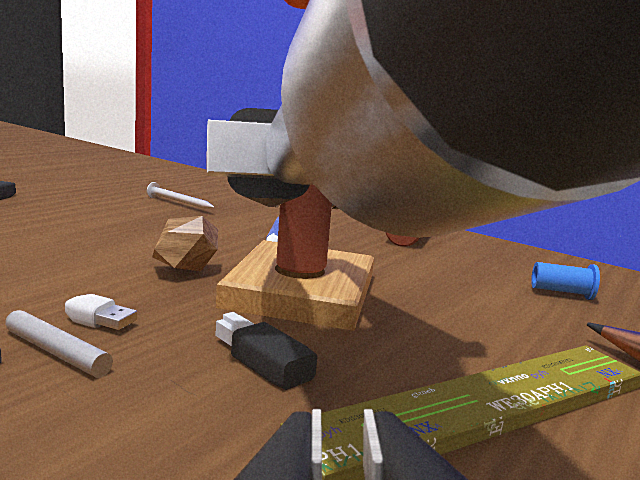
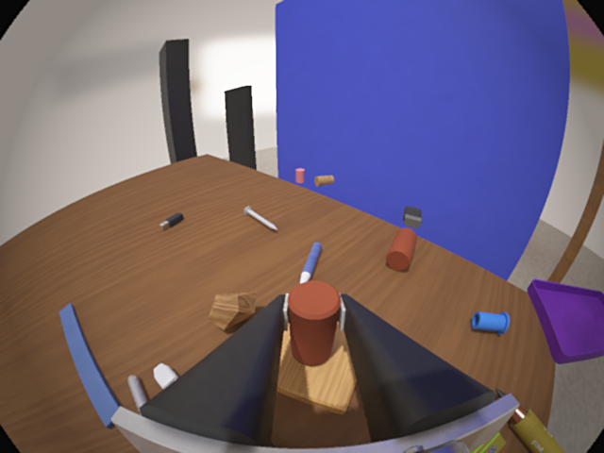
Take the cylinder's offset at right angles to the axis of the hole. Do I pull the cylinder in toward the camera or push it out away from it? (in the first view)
Push it out away from the camera, 2 mm.
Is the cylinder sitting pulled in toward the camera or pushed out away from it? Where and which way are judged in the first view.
Pulled in toward the camera, 2 mm.
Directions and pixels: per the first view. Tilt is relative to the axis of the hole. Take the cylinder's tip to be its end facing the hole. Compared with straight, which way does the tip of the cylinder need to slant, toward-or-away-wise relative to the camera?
Away from the camera
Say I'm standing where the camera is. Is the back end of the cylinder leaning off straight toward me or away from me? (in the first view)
Away
